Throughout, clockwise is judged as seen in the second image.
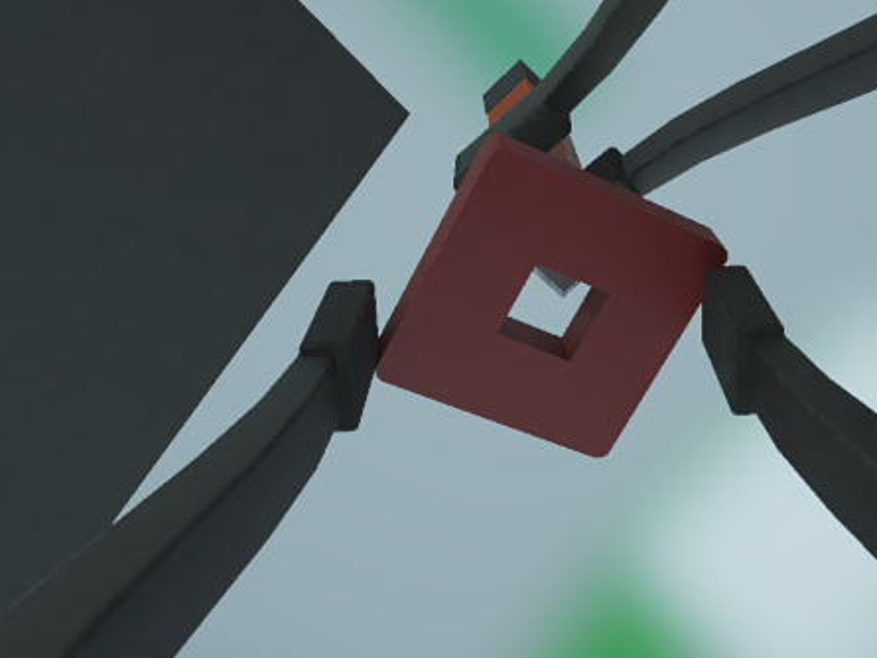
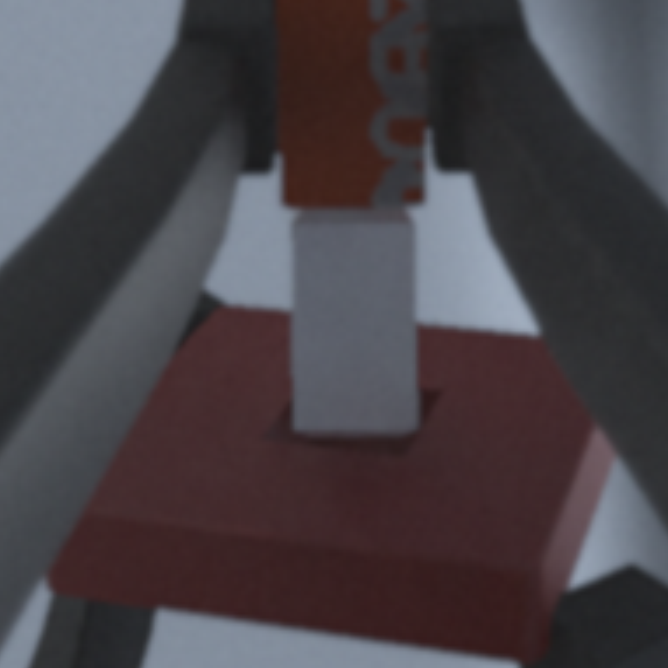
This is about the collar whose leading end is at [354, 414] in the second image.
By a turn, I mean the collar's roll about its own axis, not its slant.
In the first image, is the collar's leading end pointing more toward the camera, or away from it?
away
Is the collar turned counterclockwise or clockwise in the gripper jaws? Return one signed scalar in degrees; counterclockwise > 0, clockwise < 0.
30
